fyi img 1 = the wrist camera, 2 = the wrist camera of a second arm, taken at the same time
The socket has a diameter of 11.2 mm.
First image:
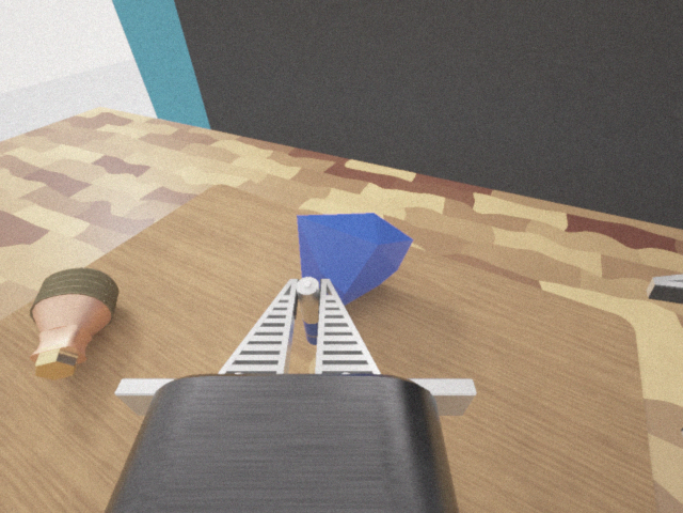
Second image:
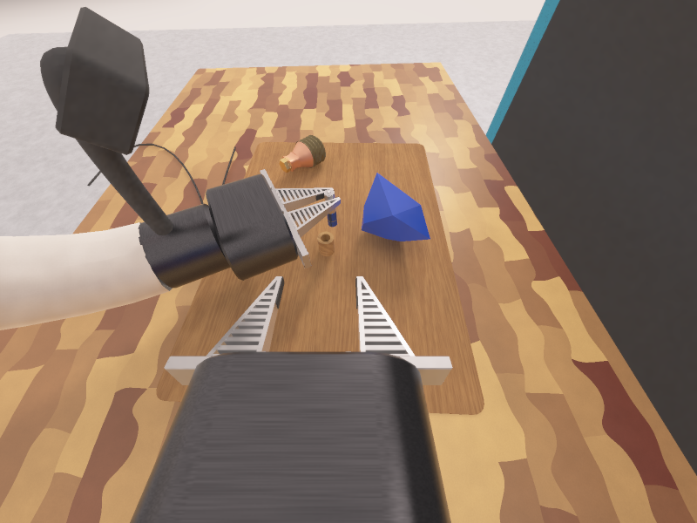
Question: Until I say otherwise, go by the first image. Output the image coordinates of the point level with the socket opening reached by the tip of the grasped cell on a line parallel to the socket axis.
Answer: (317,348)

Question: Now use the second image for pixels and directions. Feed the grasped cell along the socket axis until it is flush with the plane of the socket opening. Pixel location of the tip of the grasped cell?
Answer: (333,230)

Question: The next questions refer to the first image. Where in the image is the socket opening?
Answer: (325,368)

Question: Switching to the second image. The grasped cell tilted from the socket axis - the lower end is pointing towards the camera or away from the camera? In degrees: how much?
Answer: 1 deg towards

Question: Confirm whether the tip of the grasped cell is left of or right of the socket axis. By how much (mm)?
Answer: 9.6 mm right

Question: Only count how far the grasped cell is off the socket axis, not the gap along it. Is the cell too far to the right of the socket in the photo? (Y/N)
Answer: Y

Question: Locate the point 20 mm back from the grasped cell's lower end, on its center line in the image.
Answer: (331,210)

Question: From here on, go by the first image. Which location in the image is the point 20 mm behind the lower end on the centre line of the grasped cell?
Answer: (312,315)

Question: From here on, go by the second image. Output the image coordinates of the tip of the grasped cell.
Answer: (332,223)

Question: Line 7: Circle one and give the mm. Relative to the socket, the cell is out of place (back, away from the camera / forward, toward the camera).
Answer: Back, away from the camera, 9.2 mm

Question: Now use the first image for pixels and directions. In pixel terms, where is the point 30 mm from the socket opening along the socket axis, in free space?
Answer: (323,338)

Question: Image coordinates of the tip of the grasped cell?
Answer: (316,337)

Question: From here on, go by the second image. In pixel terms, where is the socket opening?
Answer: (325,237)

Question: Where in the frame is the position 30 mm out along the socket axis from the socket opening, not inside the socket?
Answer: (323,219)

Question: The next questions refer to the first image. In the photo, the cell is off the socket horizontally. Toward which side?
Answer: The left side
